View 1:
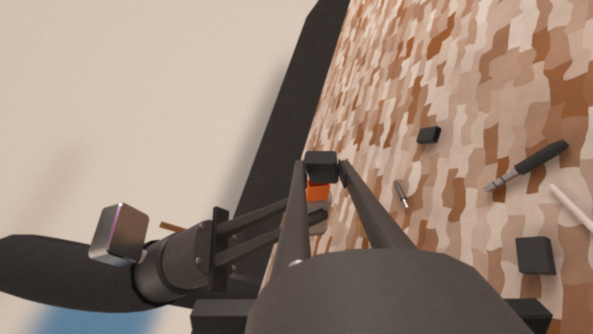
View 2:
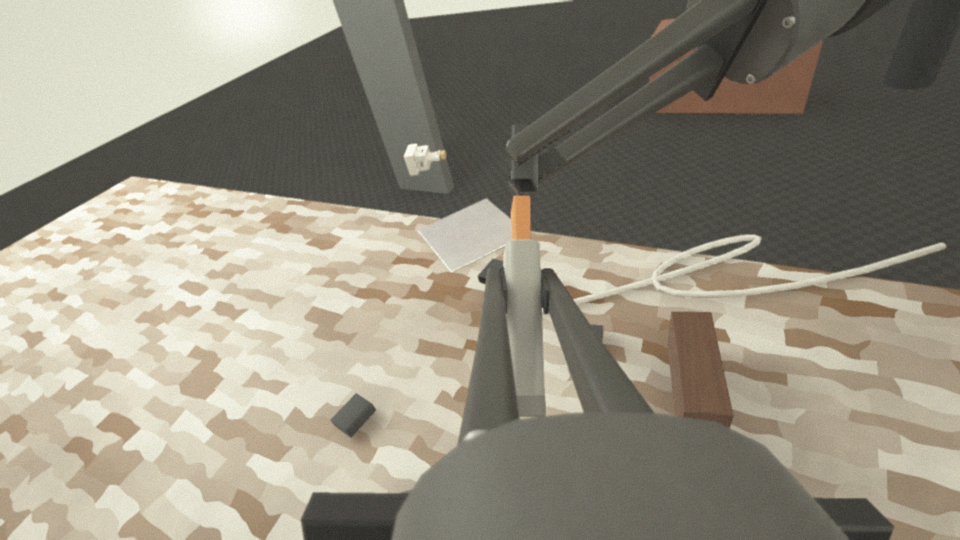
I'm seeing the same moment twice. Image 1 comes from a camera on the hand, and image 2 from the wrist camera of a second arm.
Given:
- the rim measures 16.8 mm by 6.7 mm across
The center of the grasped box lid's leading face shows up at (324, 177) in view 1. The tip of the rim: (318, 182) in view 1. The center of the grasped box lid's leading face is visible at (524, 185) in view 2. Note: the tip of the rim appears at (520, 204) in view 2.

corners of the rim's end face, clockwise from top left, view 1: (306, 179), (329, 177), (330, 185), (307, 187)
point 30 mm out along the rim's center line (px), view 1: (321, 158)
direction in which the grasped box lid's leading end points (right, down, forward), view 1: [0.18, 0.54, 0.82]
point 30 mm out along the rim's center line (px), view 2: (518, 145)
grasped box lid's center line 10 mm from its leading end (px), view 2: (525, 164)
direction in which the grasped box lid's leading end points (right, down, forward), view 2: [-0.02, 0.99, -0.14]
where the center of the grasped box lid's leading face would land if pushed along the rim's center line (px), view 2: (525, 207)
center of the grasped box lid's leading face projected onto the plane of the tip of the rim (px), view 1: (323, 185)

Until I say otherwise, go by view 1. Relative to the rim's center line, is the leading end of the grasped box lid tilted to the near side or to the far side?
far side

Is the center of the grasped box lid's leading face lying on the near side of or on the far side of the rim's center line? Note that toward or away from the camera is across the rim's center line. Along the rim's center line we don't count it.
near side

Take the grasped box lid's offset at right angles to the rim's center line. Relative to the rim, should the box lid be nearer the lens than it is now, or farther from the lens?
Farther

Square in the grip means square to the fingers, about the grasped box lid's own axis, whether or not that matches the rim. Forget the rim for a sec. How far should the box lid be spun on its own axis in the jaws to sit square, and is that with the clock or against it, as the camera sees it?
9 degrees against the clock

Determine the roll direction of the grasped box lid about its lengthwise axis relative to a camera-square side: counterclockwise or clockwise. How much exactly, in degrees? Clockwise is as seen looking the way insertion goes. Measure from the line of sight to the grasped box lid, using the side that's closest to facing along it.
clockwise, 15°

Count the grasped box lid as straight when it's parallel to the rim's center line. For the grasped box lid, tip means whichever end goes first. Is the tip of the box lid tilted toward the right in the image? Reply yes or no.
yes

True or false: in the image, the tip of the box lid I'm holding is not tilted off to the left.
True

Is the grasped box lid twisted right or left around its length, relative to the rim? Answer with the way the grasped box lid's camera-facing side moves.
left

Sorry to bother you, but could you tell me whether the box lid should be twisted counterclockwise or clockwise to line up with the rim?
Counterclockwise
